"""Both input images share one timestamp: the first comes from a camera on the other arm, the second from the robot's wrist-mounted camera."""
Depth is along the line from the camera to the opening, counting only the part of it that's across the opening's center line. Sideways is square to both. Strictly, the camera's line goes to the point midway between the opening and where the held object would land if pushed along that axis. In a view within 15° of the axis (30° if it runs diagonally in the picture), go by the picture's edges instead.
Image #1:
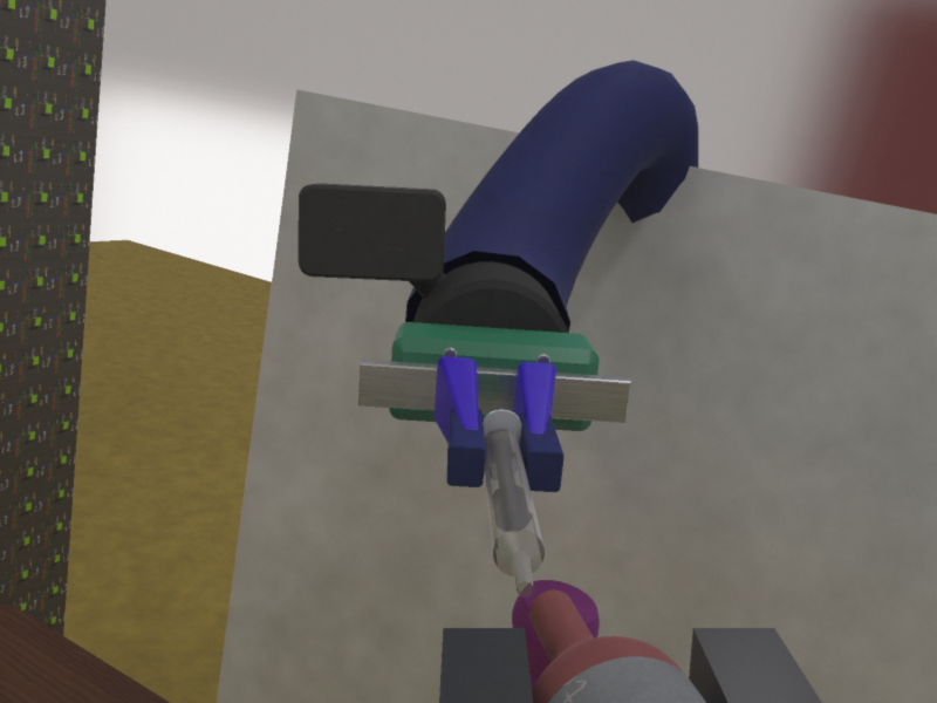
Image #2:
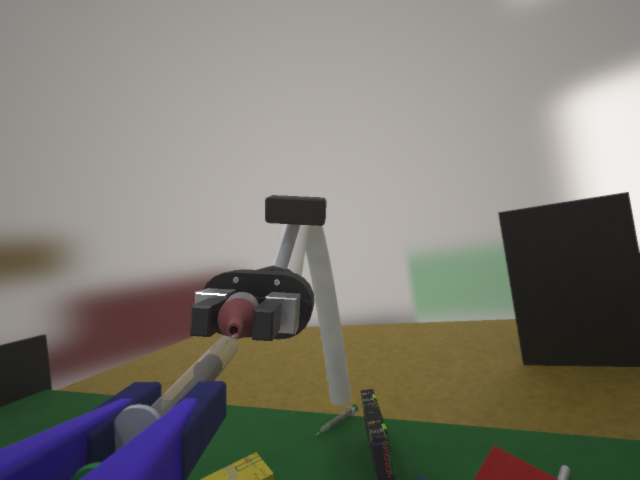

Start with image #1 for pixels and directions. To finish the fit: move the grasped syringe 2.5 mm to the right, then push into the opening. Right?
Not yet. Tilt the grasped syringe's rear end 9° to the left and 8° toward the viewer, pivoting on its tip. Then make that move, and slide it straight in.
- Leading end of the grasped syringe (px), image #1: [525, 589]
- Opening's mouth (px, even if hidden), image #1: [550, 610]
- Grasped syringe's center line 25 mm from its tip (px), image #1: [515, 534]
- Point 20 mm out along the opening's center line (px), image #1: [521, 555]
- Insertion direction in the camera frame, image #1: [0.21, 0.25, -0.95]
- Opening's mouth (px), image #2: [233, 330]
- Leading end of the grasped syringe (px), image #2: [236, 336]
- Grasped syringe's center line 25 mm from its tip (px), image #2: [220, 354]
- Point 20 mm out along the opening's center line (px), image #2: [229, 340]
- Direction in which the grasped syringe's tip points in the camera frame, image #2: [0.03, -0.03, 1.00]
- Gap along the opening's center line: 9.1 mm
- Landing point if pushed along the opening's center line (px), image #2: [237, 332]
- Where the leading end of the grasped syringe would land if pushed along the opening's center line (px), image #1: [538, 616]
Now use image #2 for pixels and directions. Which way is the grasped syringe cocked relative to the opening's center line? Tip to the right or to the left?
Right
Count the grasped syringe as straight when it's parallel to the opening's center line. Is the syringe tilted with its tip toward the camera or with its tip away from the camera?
It's tilted 6° with its tip toward the camera.
